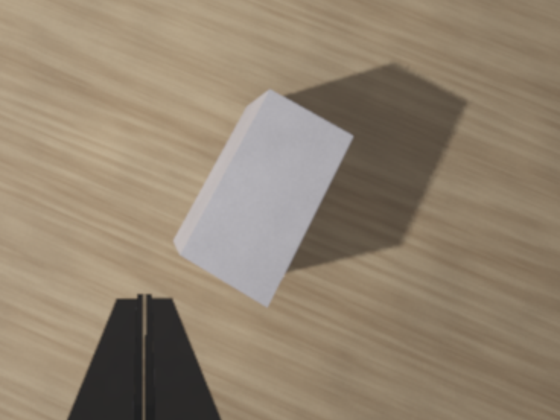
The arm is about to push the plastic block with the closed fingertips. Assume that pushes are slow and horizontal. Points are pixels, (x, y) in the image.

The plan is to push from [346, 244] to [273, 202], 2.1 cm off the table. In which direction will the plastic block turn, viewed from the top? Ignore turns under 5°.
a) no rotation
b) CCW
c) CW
a
